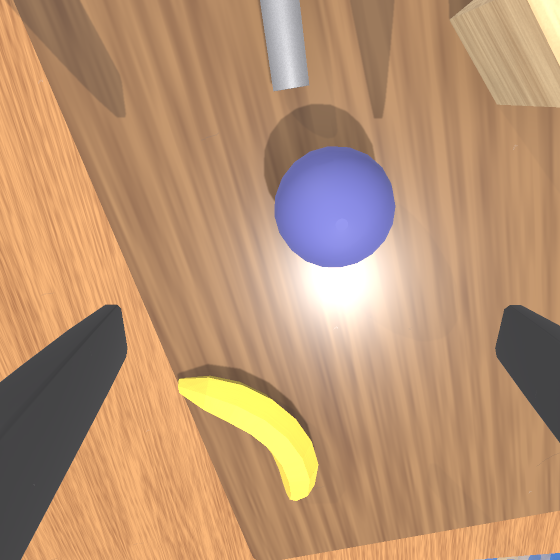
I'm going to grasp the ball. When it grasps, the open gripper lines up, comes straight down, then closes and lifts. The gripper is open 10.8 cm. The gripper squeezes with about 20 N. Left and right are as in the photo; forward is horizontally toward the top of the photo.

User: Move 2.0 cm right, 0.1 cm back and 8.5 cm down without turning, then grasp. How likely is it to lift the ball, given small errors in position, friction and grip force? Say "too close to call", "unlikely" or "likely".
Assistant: likely

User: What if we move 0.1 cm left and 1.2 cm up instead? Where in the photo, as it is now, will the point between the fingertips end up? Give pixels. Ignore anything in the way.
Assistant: (312, 352)

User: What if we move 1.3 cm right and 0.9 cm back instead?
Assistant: (354, 356)

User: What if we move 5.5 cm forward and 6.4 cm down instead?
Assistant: (304, 113)

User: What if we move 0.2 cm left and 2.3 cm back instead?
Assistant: (303, 393)

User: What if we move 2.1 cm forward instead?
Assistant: (314, 259)

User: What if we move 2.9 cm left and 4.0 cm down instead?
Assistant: (227, 275)

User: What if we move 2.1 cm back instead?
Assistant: (310, 389)
